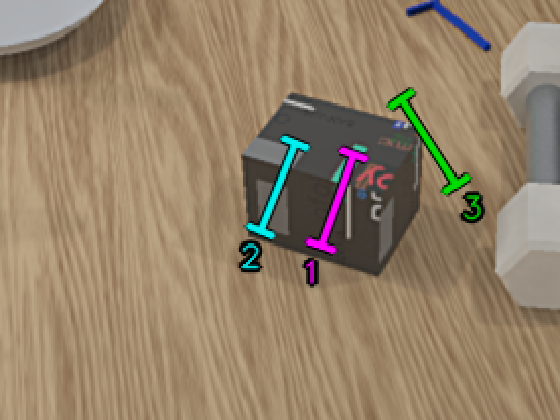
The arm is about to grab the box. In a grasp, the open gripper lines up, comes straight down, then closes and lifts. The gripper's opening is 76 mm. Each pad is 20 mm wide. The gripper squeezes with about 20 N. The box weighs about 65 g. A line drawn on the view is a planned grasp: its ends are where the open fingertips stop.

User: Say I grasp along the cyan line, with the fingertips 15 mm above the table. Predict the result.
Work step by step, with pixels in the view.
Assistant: Open fingertips: (260, 231) and (295, 143)
Way in: clear.
The fingers overlap it by 42 mm from their tips.
Width at the pads: 61 mm
Once gripped, the pads press on it about 5° from head-on.
Weight: about 65 g
Center of mass: (334, 182), 35 mm horizontally from the middle of where it's gripped
The pads can hold that.
Answer: It's held firmly, and lifts cleanly.
